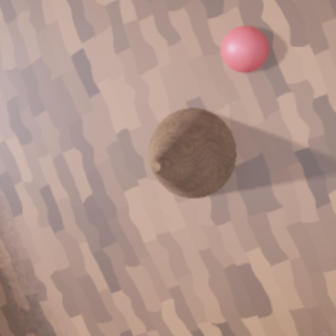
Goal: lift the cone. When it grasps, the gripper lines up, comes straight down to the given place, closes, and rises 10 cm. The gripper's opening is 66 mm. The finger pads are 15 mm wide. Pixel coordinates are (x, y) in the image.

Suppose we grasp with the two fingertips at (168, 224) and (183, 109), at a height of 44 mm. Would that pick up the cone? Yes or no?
Yes
